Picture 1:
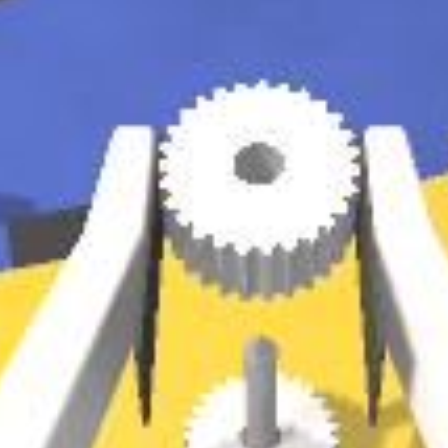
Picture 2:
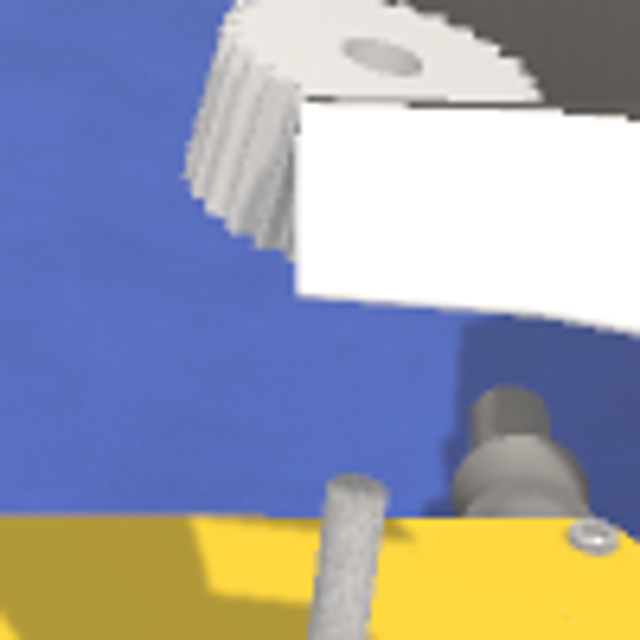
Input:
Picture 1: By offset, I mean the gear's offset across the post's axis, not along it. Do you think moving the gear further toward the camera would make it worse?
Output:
No

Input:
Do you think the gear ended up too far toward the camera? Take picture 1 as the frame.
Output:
No

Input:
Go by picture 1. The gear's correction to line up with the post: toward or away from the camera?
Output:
Toward

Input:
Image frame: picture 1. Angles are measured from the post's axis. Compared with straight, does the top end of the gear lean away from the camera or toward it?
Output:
toward

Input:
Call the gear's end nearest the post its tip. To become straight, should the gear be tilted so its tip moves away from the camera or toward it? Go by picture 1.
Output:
It should be tilted so its tip moves toward the camera.
